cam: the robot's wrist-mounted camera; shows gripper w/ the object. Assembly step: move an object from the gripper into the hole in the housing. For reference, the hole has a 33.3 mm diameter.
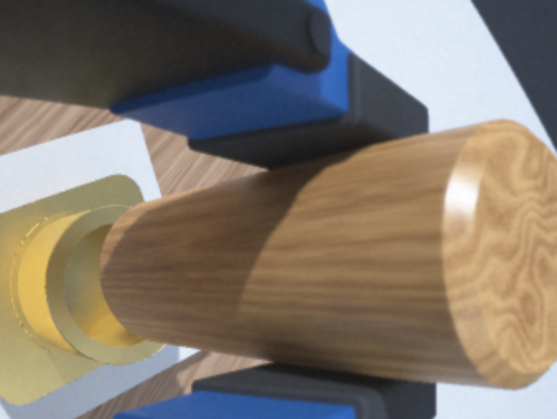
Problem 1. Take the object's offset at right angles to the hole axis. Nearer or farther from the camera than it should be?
nearer

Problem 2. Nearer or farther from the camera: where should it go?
farther

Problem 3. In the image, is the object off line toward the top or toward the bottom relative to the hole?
Toward the top

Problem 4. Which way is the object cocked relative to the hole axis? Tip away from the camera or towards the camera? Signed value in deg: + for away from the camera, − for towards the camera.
0

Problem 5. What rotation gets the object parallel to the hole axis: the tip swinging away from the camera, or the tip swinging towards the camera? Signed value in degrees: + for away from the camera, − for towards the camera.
0
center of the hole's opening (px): [121, 285]
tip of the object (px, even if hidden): [161, 271]
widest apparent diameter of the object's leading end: 123 px
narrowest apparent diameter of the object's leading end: 107 px
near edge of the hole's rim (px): [63, 285]
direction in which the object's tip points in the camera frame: [-0.73, 0.06, 0.68]
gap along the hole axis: 32.7 mm
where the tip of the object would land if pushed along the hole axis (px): [107, 272]
